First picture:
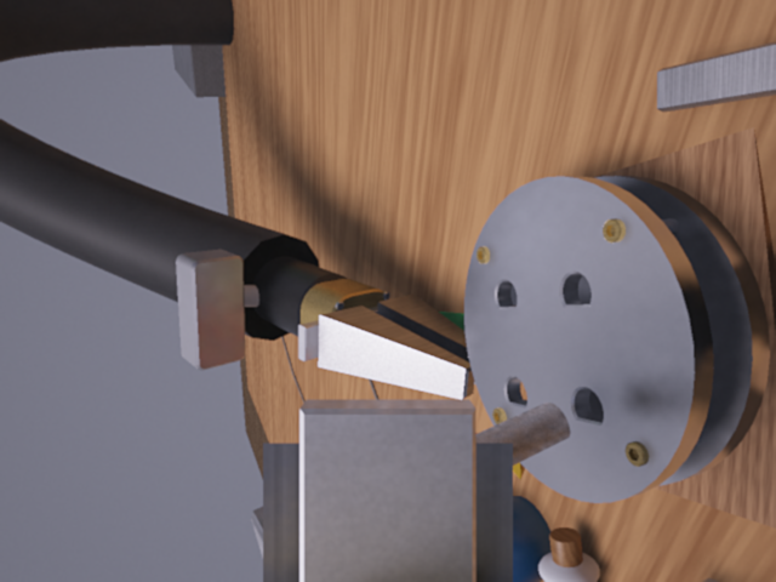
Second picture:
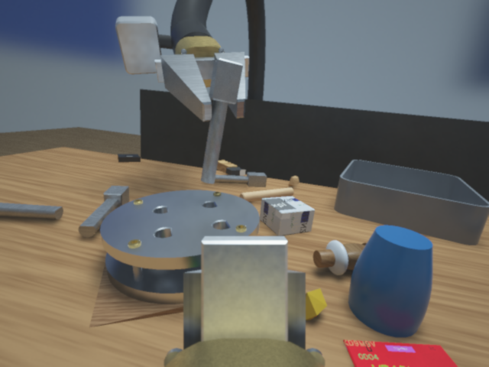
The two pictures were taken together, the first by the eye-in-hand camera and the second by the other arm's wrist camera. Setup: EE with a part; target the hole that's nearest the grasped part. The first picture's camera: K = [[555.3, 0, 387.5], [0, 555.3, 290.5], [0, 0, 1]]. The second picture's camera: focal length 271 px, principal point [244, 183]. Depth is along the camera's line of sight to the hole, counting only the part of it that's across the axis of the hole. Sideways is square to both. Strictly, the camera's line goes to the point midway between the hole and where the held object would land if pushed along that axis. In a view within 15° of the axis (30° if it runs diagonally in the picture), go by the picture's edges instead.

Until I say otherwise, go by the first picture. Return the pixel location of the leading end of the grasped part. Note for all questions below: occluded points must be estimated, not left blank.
[554, 422]
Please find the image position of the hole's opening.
[586, 408]
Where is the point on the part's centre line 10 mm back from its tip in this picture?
[528, 434]
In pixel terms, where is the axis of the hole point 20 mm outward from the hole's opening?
[535, 420]
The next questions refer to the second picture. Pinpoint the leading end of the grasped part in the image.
[208, 181]
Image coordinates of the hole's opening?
[210, 204]
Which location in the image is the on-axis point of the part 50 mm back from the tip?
[219, 116]
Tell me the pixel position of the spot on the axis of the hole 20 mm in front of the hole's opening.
[209, 180]
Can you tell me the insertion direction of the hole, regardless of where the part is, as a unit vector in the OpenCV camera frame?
[-0.02, 0.95, 0.31]
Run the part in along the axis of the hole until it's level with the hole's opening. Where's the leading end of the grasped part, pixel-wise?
[209, 201]
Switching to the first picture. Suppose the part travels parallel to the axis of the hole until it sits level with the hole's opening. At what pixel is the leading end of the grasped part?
[599, 411]
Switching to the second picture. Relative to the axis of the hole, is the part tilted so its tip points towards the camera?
Yes
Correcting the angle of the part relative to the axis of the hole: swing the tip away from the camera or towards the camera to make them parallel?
Away
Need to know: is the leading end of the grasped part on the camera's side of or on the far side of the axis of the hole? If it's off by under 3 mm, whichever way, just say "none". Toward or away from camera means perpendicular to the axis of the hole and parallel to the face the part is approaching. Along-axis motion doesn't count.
Far side
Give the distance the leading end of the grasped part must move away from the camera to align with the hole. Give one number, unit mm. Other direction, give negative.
-5.3
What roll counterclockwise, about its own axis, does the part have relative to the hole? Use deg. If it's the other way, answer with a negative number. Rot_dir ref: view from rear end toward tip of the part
-3
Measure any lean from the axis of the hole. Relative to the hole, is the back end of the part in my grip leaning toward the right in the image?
Yes
